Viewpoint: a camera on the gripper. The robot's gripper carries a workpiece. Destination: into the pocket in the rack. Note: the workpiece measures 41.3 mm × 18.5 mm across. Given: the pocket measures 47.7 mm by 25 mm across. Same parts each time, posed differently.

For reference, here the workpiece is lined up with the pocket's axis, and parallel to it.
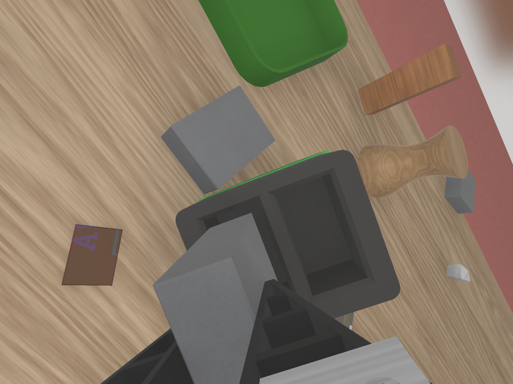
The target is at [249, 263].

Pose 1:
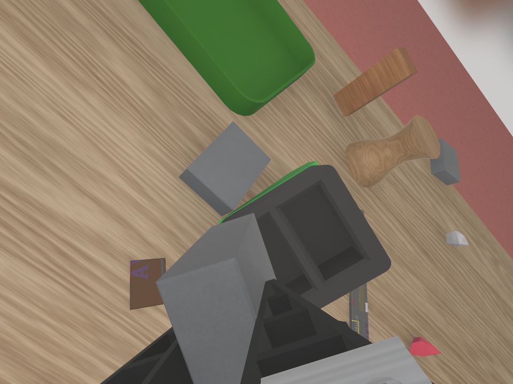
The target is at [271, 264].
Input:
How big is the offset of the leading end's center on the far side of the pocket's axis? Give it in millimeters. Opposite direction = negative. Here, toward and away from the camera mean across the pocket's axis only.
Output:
-11.4
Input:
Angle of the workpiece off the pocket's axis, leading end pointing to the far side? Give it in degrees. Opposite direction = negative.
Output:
-1
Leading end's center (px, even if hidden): [248, 265]
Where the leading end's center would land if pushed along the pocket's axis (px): [253, 242]
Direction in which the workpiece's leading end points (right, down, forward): [0.06, -0.09, 0.99]

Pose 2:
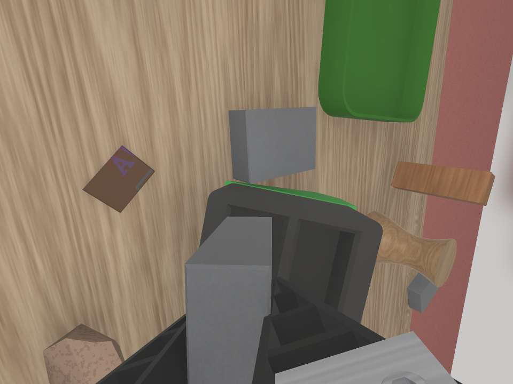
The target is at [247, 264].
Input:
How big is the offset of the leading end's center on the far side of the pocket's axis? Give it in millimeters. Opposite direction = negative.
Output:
-4.3
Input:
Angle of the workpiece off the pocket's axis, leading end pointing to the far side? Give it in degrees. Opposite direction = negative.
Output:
0
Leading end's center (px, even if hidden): [249, 264]
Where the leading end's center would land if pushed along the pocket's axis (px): [251, 256]
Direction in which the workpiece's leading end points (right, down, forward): [0.06, -0.09, 0.99]

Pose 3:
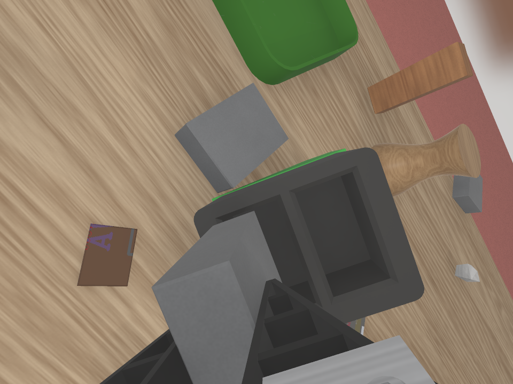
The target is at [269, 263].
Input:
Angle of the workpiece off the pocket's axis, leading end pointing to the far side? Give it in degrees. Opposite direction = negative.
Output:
-2
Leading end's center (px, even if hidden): [251, 263]
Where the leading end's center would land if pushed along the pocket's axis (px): [251, 262]
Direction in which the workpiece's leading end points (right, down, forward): [0.09, -0.12, 0.99]

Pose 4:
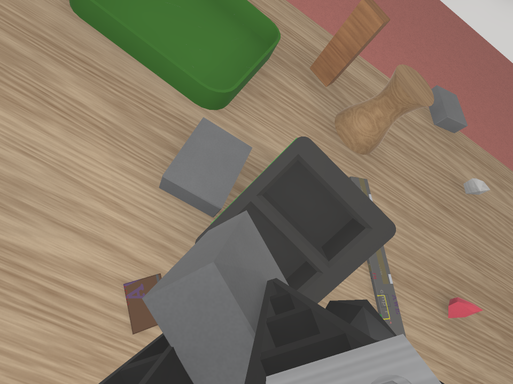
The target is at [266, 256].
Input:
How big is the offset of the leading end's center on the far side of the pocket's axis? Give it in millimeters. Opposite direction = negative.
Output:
-5.0
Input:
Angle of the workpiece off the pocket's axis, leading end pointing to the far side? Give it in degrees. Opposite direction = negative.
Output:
-1
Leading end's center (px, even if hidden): [251, 262]
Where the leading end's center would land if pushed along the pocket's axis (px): [256, 245]
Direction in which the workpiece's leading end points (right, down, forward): [0.09, -0.12, 0.99]

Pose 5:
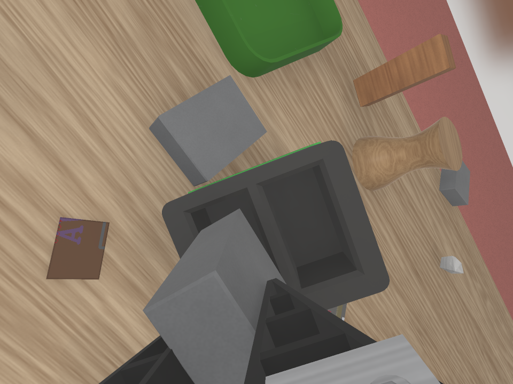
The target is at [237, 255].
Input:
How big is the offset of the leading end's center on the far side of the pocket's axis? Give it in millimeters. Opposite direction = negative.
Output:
0.1
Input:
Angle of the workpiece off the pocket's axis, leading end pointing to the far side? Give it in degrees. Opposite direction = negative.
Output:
-3
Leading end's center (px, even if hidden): [246, 260]
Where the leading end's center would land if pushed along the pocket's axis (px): [246, 258]
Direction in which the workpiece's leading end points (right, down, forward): [0.03, -0.17, 0.99]

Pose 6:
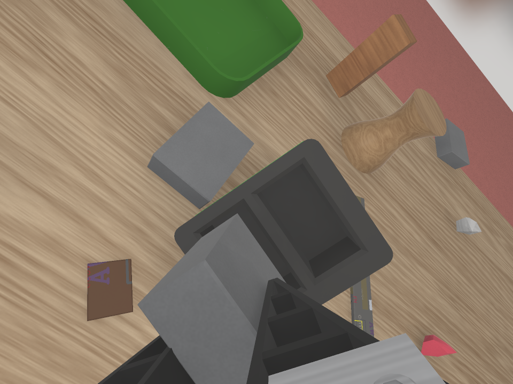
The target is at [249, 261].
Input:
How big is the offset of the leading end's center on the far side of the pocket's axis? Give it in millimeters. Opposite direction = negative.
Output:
-2.5
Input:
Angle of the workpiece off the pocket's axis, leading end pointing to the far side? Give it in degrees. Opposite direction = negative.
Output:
0
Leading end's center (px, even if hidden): [247, 265]
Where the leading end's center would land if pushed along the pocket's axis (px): [250, 256]
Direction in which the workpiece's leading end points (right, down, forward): [0.06, -0.10, 0.99]
